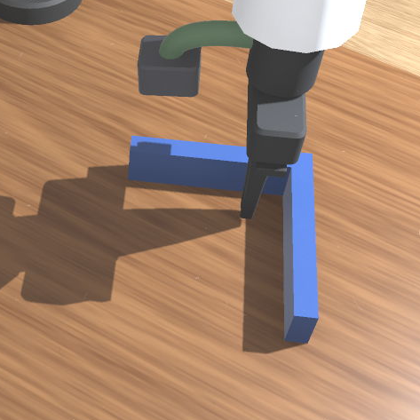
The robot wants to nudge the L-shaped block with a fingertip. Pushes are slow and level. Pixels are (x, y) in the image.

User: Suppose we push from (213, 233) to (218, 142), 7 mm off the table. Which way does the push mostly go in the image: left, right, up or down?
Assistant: up

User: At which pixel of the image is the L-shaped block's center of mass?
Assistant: (256, 206)

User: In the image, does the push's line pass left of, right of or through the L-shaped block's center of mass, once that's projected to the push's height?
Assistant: Left of it

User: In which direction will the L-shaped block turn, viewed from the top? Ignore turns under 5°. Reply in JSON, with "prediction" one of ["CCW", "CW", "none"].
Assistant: {"prediction": "CW"}
